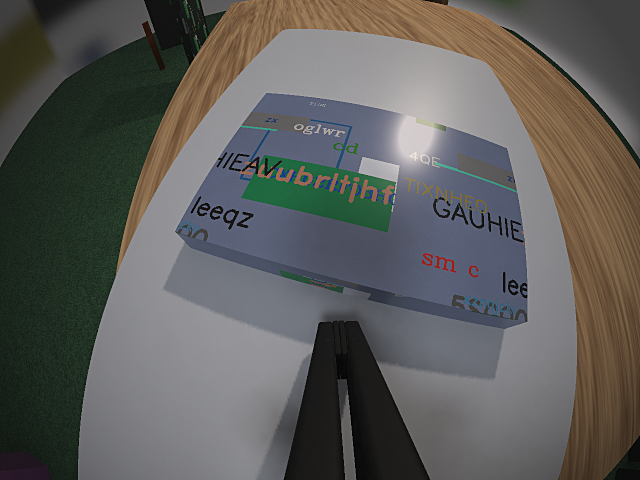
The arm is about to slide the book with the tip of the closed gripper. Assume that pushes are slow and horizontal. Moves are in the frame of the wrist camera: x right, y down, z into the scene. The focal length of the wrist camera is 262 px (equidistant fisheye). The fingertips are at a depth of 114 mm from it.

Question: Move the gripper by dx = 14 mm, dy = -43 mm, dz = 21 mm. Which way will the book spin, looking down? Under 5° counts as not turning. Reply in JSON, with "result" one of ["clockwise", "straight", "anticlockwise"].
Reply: {"result": "straight"}
